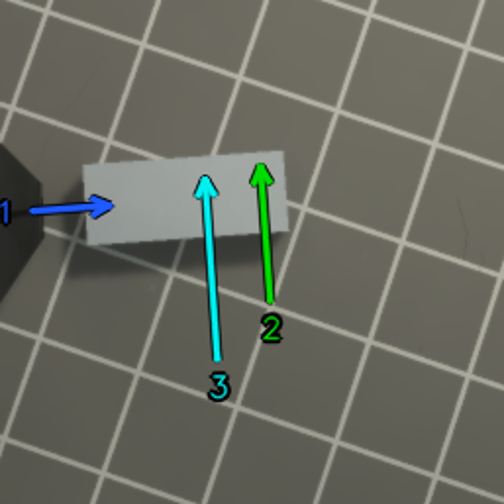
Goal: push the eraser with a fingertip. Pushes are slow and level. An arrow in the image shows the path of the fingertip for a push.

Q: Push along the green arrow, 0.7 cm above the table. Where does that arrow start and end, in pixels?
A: From [270, 300] to [260, 166]

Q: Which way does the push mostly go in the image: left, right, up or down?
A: up

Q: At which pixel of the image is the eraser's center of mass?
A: [187, 197]

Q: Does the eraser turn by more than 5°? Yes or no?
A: Yes
